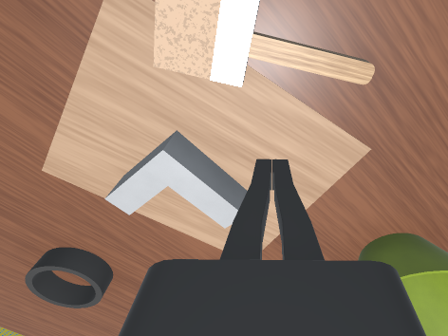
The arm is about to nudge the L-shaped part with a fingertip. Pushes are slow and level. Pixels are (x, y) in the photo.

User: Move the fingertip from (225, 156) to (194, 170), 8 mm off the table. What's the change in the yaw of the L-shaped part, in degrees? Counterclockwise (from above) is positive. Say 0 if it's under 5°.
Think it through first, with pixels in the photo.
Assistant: In the photo, it goes mostly left.
The center of mass is at (180, 180). Projected to the push's height, it's at (183, 174).
The push's line passes through the center of mass.
Pushing left, through the center of mass, slides it with almost no turn.
Answer: 0
